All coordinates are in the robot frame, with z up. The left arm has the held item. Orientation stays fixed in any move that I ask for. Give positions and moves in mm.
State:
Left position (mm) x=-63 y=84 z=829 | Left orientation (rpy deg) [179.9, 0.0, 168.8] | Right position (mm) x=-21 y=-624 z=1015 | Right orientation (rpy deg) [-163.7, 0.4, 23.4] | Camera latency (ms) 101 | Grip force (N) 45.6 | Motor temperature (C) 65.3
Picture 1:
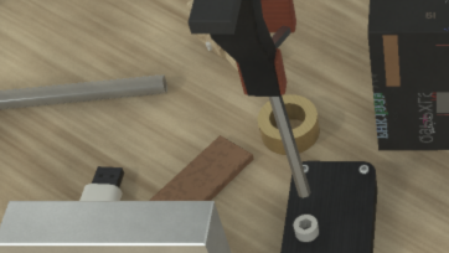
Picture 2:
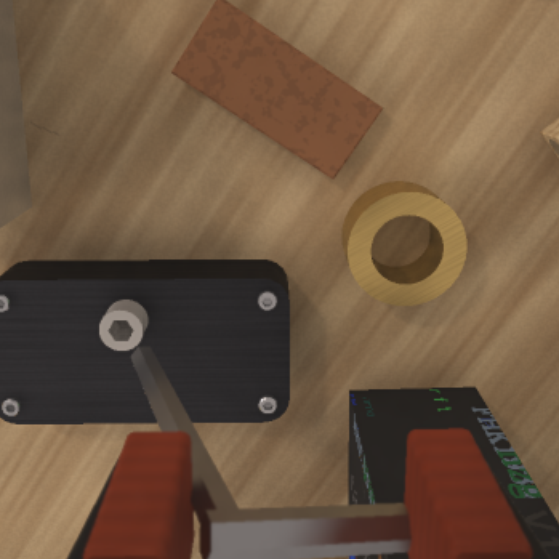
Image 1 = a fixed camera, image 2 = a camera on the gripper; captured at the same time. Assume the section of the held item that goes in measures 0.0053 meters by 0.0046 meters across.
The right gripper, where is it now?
x=-21 y=-624 z=1015
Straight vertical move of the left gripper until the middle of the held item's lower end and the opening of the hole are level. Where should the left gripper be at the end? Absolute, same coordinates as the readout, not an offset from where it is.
x=-63 y=84 z=817
